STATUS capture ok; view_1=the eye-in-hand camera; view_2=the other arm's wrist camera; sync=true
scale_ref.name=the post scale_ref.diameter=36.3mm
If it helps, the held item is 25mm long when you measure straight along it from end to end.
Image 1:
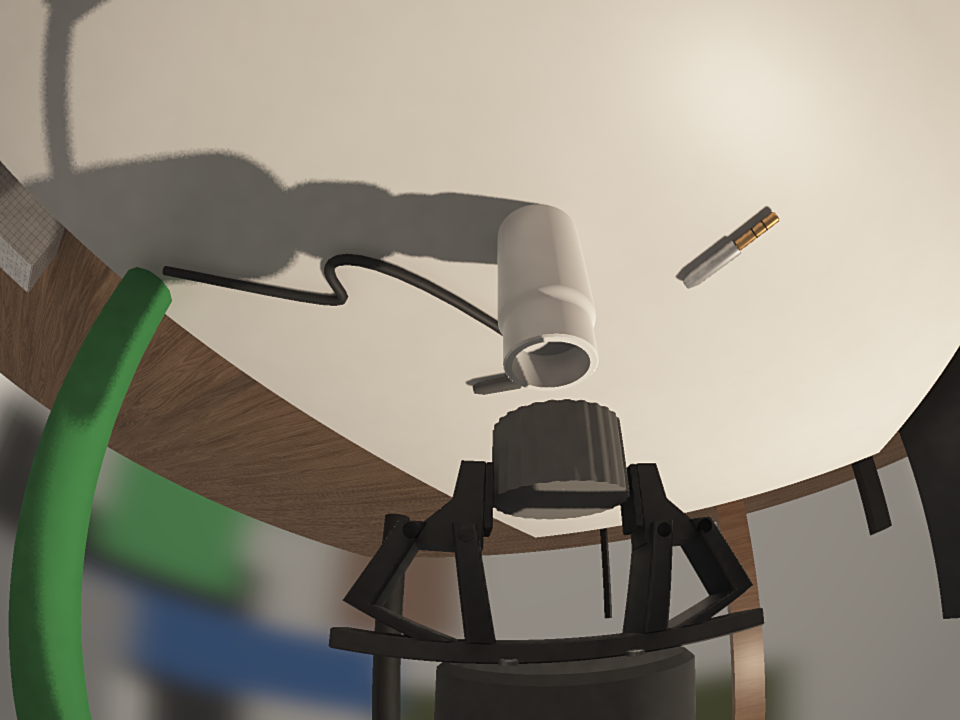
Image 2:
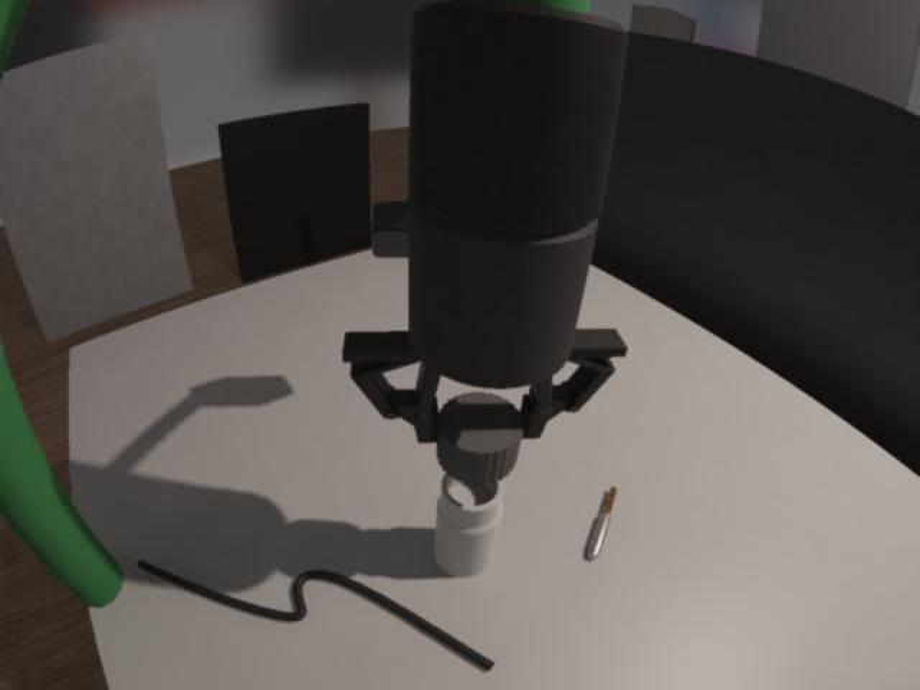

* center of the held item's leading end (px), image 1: (556, 431)
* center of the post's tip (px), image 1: (551, 366)
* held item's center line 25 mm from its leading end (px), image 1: (560, 502)
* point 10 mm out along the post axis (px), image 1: (553, 388)
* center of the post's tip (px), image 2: (472, 484)
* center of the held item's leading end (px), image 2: (476, 453)
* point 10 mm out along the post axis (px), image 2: (474, 474)
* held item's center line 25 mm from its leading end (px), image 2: (480, 420)
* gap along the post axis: 27.5 mm
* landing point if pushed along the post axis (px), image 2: (472, 484)
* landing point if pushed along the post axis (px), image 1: (551, 365)
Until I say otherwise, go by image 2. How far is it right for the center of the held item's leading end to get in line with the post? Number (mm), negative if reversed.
0.1
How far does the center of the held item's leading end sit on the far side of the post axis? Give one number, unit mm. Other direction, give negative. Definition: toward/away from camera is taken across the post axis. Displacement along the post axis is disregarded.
0.4
